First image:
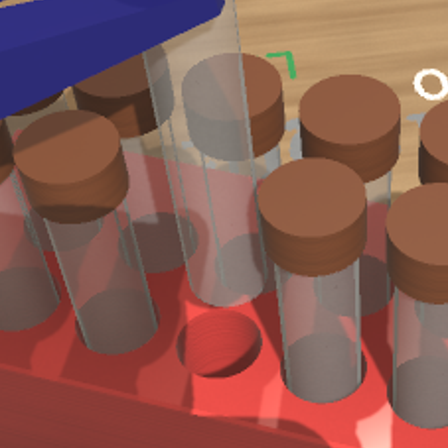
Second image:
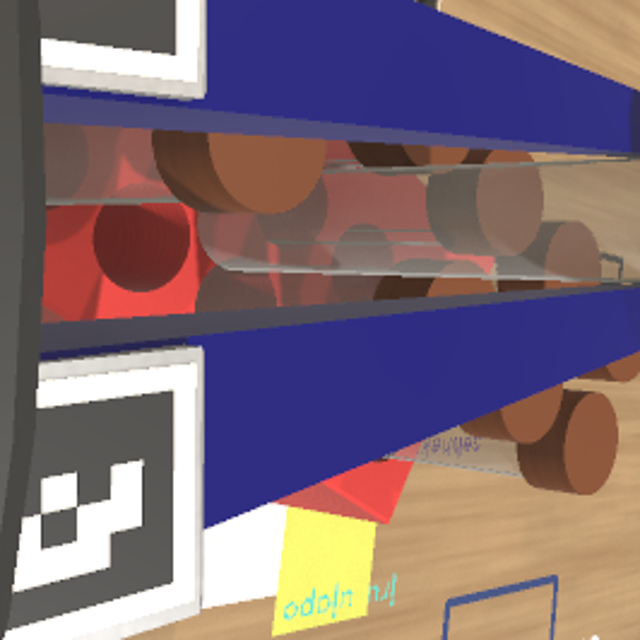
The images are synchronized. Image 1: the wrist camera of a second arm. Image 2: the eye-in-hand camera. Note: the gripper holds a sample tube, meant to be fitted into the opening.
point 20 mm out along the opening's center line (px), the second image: [228, 238]
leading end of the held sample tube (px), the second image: [234, 221]
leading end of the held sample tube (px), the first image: [228, 279]
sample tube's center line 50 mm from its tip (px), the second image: [490, 220]
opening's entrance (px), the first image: [219, 343]
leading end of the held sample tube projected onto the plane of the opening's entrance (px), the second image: [167, 222]
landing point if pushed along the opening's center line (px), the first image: [236, 328]
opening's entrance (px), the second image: [143, 237]
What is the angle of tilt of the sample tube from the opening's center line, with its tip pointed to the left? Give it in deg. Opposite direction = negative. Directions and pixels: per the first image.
0
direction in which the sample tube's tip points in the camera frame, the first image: [-0.01, 0.60, 0.80]
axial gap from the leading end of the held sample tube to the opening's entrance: 16 mm
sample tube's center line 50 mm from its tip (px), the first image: [197, 83]
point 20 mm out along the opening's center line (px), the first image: [207, 281]
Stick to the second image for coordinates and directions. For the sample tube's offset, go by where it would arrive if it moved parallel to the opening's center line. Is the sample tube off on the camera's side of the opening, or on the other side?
the other side
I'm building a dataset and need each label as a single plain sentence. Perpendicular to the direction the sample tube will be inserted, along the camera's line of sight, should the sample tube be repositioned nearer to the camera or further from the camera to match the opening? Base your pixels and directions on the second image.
It should be repositioned nearer to the camera.
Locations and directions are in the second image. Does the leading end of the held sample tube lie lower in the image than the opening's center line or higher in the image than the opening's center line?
higher
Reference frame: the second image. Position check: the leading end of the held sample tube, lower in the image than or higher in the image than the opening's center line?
higher
